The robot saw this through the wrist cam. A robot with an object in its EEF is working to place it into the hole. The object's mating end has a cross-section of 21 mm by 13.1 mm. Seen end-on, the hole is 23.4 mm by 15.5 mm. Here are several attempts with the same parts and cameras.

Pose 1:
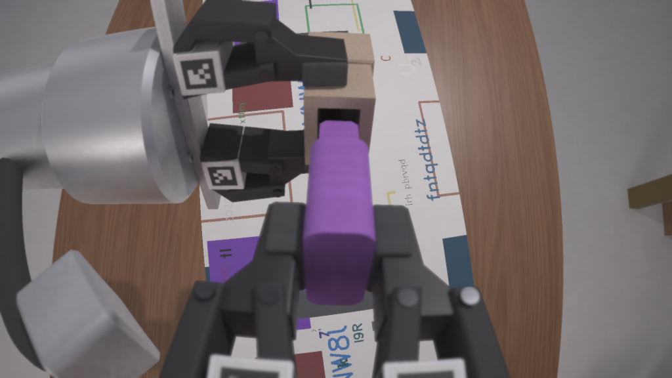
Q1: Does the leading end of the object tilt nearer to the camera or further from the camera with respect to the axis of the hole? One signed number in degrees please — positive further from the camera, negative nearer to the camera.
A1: 0
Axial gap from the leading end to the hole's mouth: 2.0 mm

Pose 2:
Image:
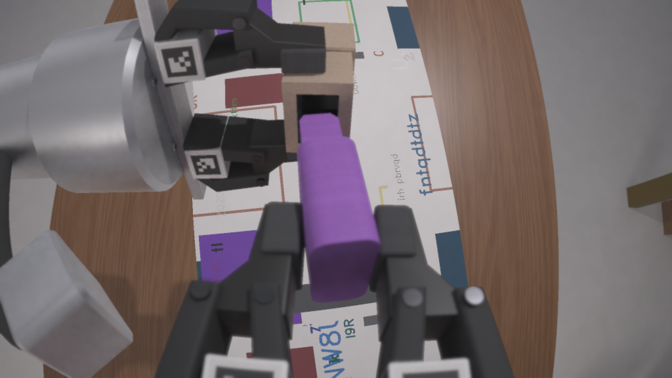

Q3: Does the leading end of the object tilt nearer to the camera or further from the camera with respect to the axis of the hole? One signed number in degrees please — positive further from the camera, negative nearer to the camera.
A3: -5
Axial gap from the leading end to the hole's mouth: 5.6 mm

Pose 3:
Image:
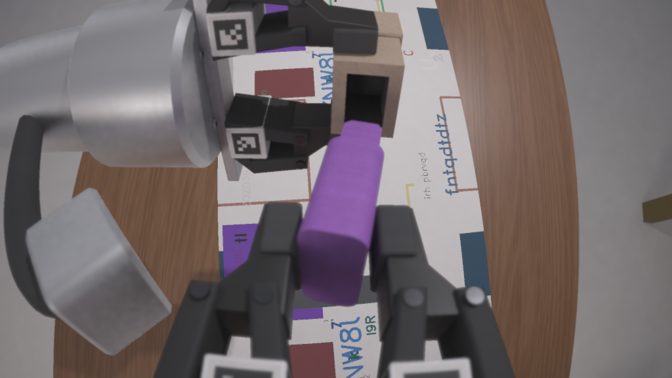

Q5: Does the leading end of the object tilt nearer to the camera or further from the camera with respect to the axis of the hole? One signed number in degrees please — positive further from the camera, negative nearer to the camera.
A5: -1
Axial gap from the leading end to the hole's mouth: 10.8 mm

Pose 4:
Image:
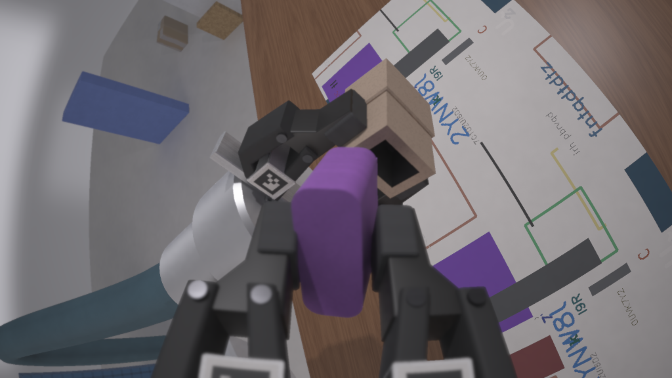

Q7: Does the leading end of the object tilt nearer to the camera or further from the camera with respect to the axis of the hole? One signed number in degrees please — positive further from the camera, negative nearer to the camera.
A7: 23
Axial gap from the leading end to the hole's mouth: 11.0 mm

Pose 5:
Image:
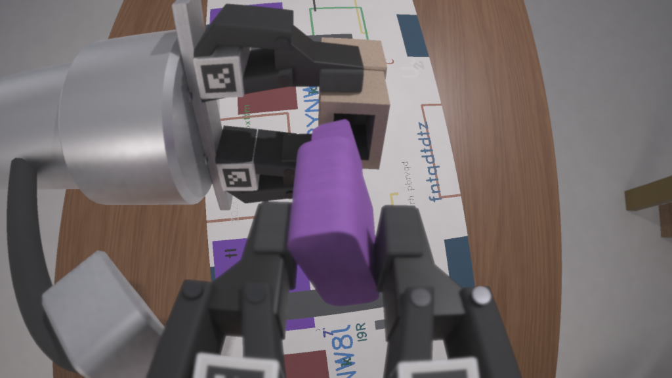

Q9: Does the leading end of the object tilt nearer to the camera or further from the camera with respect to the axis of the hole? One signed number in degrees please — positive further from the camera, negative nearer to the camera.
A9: 0
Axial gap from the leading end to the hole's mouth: 4.9 mm

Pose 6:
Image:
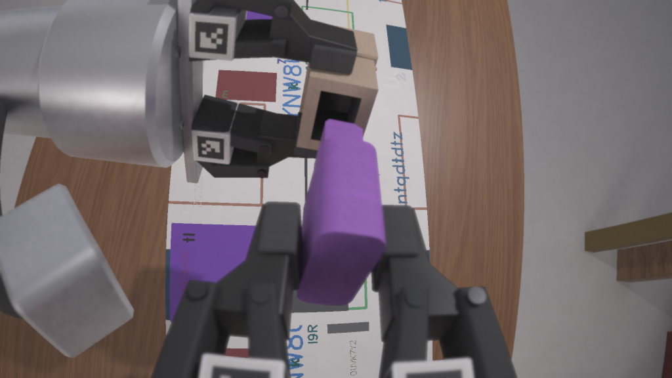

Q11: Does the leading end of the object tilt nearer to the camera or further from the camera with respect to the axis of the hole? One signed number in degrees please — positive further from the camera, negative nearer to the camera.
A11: -2
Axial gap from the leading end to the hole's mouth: 7.7 mm

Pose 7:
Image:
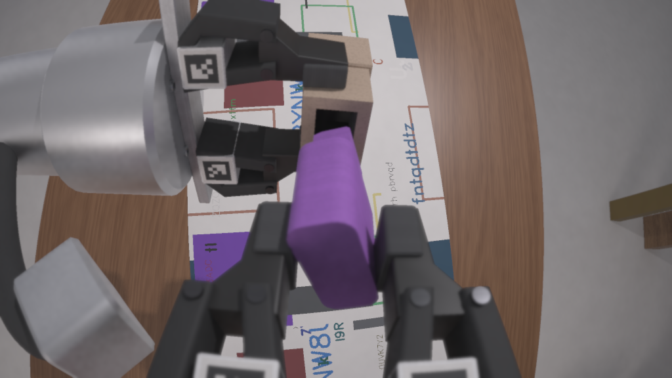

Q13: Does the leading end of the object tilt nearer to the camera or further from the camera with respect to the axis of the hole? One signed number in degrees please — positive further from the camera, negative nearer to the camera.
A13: 5
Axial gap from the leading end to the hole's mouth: 4.8 mm

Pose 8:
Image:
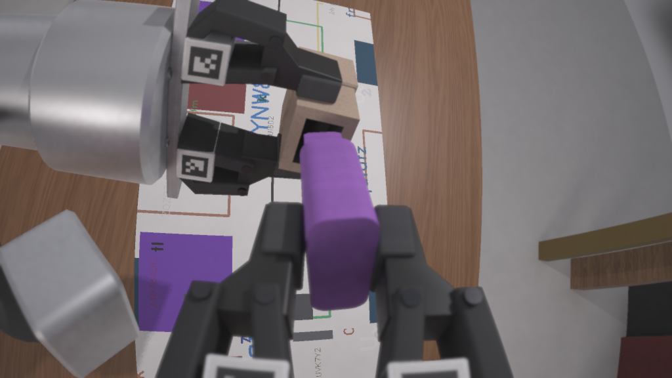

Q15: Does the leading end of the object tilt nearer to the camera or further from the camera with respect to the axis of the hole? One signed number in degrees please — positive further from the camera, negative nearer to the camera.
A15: 4
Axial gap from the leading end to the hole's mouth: 9.2 mm
